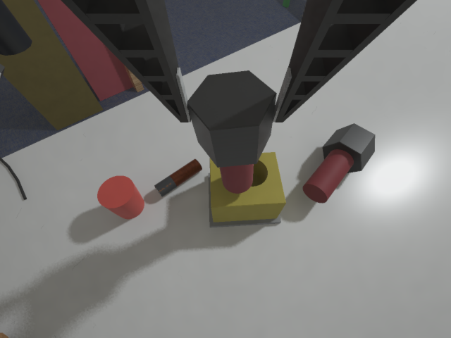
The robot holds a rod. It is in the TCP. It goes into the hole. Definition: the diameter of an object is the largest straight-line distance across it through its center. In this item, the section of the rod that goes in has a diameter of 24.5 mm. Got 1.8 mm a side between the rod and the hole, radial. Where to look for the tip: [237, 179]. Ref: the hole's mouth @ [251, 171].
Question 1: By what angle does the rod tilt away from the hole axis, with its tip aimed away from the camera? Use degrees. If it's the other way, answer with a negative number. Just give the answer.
1
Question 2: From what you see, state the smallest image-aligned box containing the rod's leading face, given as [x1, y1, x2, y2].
[222, 166, 252, 193]
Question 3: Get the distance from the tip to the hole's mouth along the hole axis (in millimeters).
8 mm
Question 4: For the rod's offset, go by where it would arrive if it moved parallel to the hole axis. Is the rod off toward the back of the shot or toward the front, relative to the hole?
Toward the front
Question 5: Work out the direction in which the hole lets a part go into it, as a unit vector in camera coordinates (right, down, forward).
[0.00, 0.51, 0.86]
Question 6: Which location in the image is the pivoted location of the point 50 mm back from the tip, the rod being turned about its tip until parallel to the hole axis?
[241, 141]
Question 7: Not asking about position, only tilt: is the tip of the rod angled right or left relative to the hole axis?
Right
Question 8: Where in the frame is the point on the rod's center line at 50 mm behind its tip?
[234, 141]
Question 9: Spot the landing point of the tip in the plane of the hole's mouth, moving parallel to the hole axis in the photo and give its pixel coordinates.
[237, 184]
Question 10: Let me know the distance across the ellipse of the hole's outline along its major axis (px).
33 px
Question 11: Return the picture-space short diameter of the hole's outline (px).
28 px
